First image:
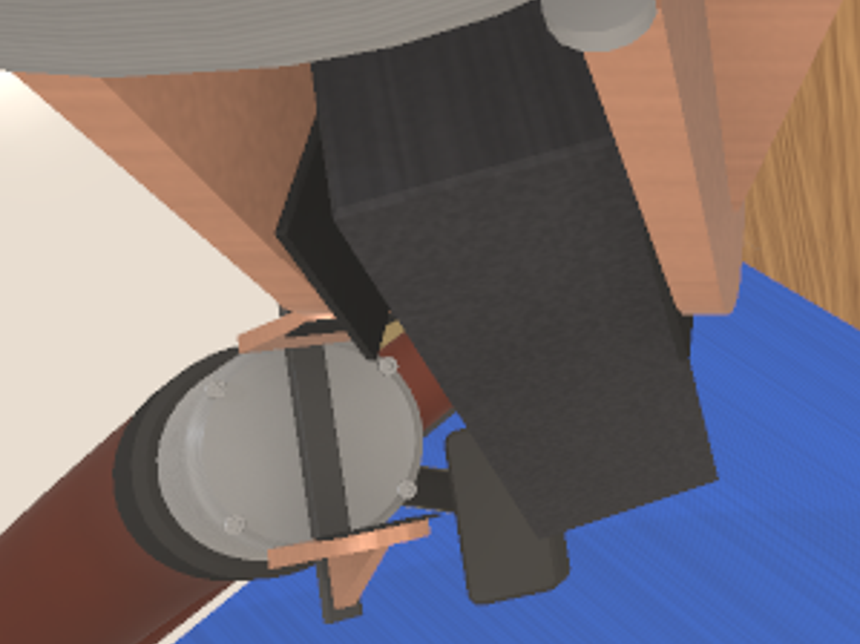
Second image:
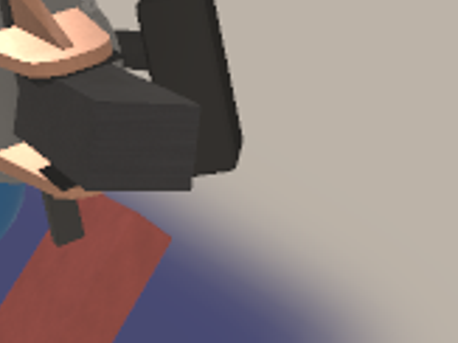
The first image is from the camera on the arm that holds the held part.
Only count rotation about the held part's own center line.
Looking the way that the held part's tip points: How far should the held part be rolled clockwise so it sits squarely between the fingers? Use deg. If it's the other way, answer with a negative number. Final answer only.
20.4
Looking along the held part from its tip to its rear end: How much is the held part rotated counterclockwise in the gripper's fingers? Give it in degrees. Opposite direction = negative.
-20.4
